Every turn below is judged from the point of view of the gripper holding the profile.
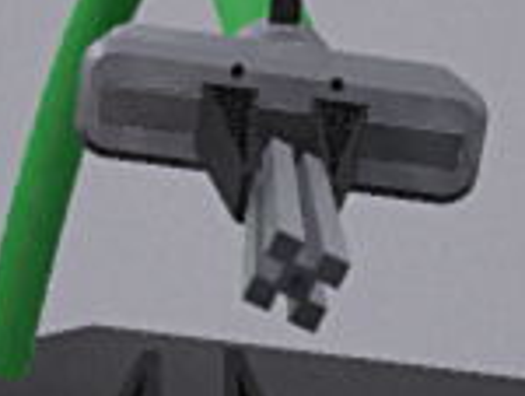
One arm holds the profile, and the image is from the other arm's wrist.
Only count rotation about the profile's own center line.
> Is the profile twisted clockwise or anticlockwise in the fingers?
Anticlockwise
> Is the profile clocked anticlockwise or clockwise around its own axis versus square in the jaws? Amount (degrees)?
19° anticlockwise
